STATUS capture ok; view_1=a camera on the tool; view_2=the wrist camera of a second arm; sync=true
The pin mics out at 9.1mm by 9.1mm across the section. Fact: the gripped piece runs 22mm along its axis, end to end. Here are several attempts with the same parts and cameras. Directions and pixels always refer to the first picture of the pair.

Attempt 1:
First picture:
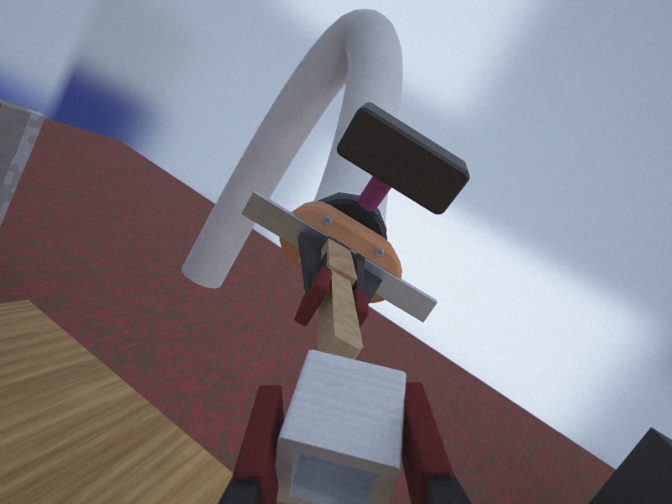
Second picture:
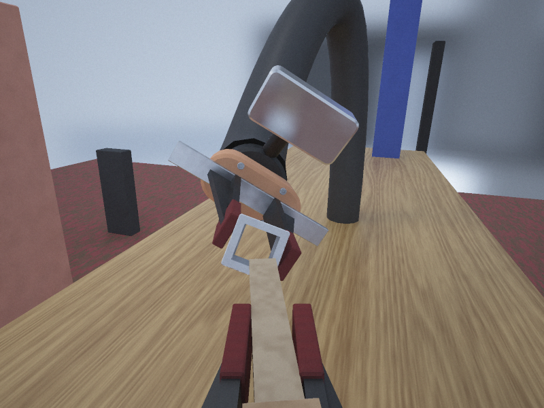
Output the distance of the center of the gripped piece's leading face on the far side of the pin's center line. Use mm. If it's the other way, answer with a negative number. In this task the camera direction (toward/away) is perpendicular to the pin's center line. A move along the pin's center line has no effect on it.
+0.8
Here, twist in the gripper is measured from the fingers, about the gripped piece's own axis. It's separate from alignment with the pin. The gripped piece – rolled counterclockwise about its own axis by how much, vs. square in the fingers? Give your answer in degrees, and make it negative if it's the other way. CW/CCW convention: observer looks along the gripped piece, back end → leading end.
-9
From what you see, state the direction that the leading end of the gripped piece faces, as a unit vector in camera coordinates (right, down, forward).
[0.19, -0.51, 0.84]

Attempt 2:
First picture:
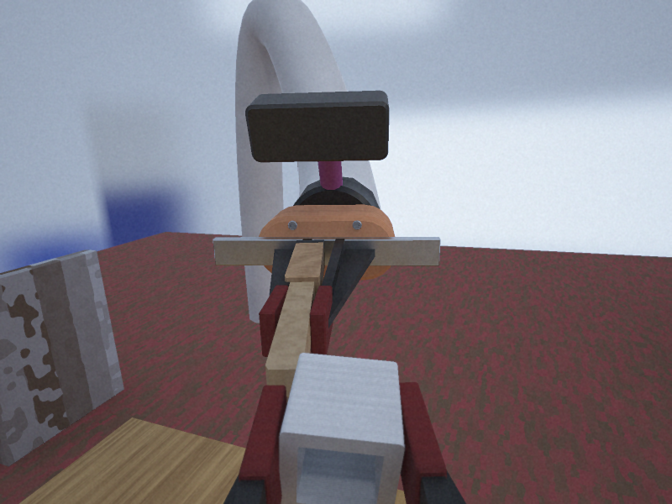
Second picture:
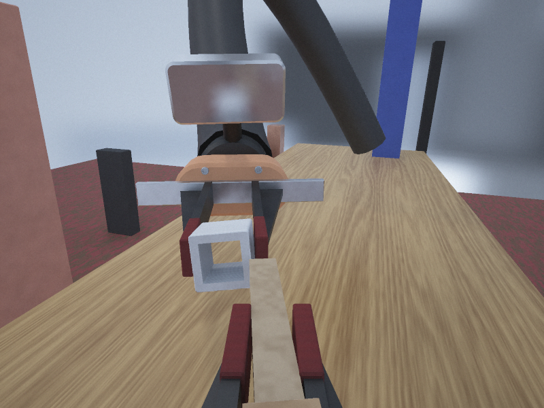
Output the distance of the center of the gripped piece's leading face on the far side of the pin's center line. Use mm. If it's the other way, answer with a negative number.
-2.1
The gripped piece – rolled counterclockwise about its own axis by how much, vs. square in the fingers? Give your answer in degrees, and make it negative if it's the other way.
-5
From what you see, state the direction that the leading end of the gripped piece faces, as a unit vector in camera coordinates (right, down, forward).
[0.08, -0.42, 0.91]

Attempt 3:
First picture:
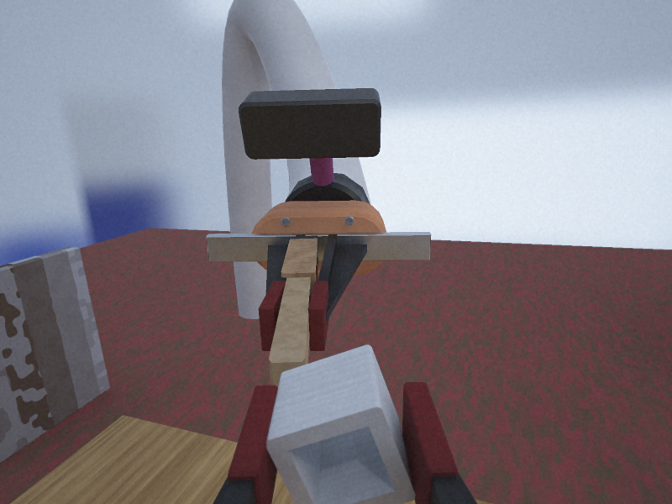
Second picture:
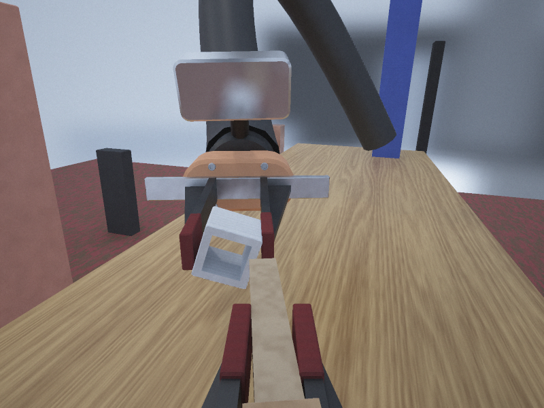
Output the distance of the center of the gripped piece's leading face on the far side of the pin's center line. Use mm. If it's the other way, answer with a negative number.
-0.8
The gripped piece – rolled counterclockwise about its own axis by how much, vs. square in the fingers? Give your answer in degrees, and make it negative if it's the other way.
+19
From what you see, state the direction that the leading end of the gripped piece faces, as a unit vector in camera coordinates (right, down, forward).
[0.00, -0.28, 0.96]

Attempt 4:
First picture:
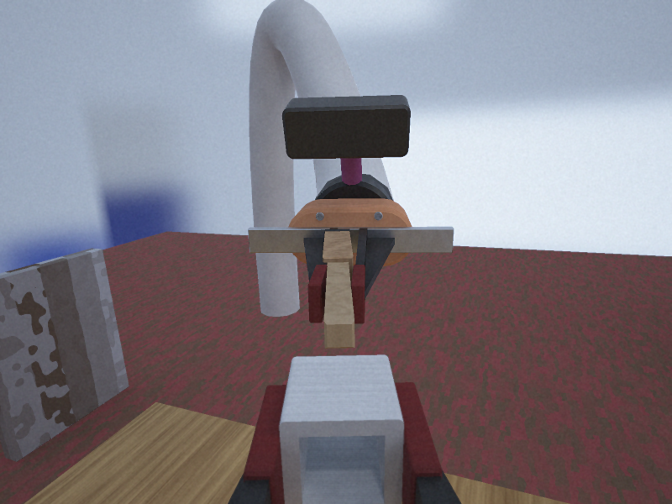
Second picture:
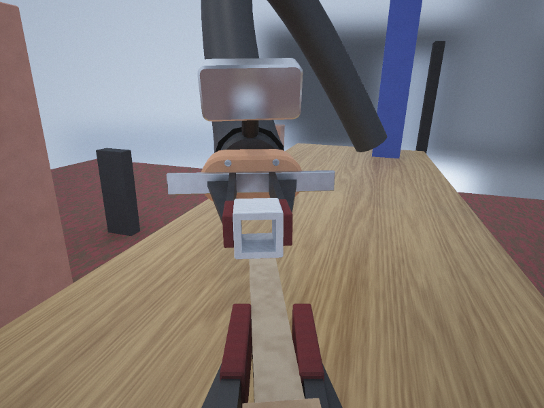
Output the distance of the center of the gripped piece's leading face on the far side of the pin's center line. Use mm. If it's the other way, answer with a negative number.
0.0
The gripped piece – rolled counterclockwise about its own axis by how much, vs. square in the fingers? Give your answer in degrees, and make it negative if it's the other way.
0
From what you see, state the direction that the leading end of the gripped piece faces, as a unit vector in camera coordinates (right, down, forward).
[0.00, -0.28, 0.96]
